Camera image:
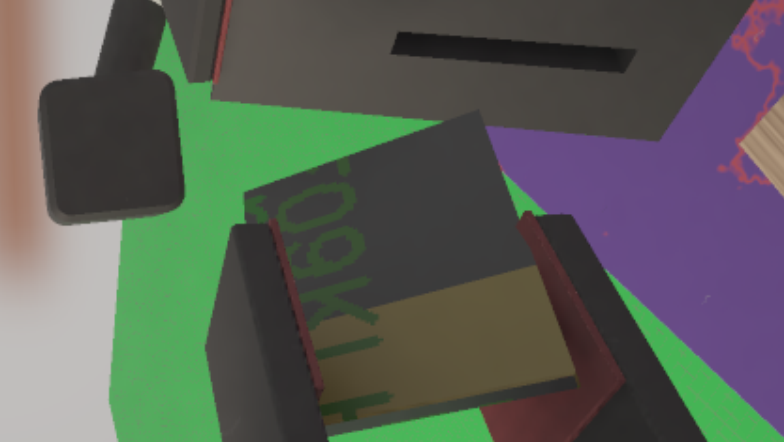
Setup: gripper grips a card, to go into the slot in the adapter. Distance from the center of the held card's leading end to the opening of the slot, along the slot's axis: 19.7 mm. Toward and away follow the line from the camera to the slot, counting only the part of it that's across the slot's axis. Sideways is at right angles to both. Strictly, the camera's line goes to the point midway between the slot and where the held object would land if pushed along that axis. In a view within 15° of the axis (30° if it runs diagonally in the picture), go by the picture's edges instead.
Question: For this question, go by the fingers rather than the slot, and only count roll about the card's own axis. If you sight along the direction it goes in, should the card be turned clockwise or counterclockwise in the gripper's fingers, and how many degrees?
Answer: Clockwise, 31.5 degrees
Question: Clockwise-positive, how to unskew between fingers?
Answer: +31.5°
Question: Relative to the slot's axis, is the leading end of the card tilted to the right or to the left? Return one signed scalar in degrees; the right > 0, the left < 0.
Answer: -4.5
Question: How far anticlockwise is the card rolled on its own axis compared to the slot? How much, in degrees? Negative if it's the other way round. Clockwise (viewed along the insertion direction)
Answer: 31.8
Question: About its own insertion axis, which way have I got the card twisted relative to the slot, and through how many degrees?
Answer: Counterclockwise, through 31.8 degrees.
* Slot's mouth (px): (509, 52)
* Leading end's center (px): (356, 159)
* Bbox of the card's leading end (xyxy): [243, 107, 483, 203]
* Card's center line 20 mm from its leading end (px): (385, 302)
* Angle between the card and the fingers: 8.1°
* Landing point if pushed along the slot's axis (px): (348, 49)
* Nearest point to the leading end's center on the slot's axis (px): (540, 166)
